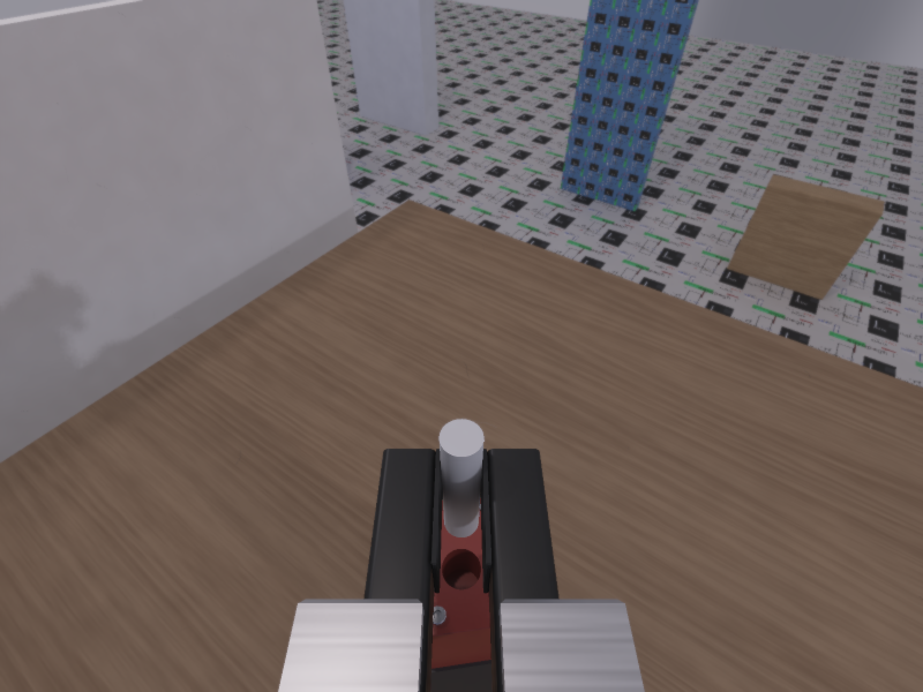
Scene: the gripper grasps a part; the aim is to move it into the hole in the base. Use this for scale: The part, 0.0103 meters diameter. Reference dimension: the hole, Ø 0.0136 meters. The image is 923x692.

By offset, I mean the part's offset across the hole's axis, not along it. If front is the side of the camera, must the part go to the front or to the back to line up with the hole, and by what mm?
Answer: To the front, 1.6 mm.
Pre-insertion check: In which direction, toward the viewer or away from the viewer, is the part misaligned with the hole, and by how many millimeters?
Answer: Away from the viewer, 1.6 mm
